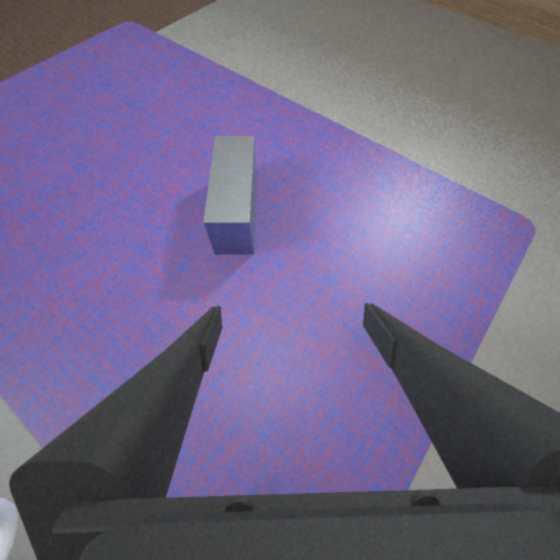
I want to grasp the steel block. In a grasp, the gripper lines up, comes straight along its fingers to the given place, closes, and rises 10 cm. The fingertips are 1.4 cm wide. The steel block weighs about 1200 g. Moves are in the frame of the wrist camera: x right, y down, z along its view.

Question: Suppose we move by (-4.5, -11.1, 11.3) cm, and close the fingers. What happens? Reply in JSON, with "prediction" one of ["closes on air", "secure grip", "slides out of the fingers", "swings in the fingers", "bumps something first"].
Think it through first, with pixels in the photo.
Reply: Open fingertips: (196, 180) and (281, 180)
Their height above the table: 2.4 cm
Way in: clear.
The fingers overlap it by 3.9 cm from their tips.
Width at the pads: 3.5 cm
Once gripped, the pads press on it head-on.
Weight: about 1200 g
Center of mass: (234, 195)
The pads can hold that.
Answer: {"prediction": "secure grip"}

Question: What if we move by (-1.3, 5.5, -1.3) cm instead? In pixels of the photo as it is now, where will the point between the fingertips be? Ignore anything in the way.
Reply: (267, 428)

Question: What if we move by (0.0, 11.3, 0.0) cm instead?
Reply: (292, 521)
